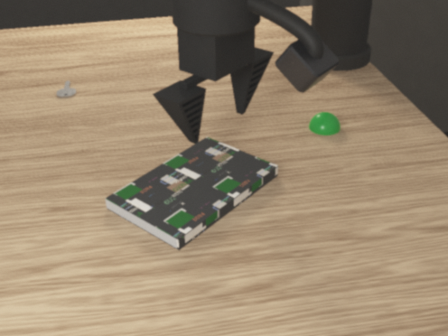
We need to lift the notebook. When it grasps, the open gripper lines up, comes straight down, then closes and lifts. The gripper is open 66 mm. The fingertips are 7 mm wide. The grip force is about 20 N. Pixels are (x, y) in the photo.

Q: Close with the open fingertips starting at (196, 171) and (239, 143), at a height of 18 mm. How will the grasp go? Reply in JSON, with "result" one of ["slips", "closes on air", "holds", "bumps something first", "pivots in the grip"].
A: {"result": "closes on air"}
